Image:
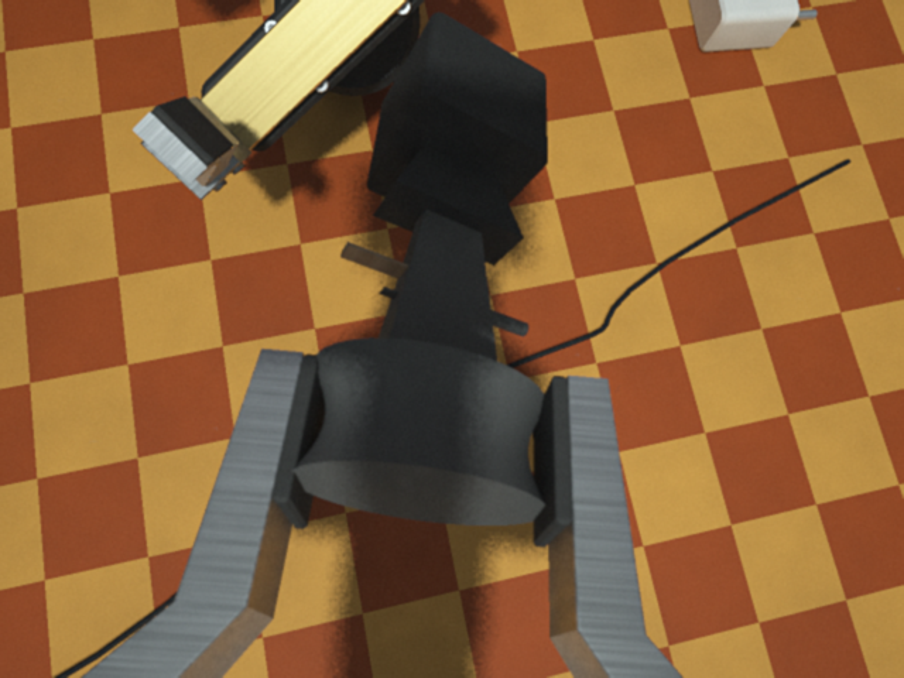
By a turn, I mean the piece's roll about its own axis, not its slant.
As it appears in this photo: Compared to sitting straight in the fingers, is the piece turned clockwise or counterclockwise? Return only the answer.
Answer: clockwise
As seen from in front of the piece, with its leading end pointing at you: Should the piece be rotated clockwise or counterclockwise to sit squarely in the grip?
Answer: clockwise
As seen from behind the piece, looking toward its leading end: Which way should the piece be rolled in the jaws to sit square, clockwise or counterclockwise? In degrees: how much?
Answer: 26° counterclockwise
